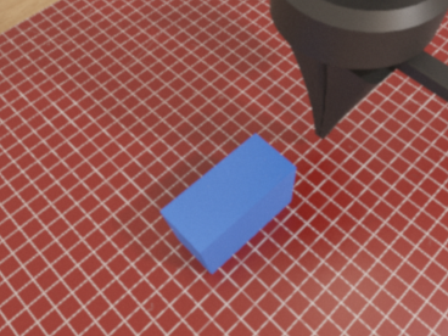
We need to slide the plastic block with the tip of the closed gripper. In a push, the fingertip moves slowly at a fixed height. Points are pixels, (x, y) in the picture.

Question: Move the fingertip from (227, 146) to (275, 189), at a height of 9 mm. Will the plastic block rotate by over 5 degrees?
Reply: Yes.
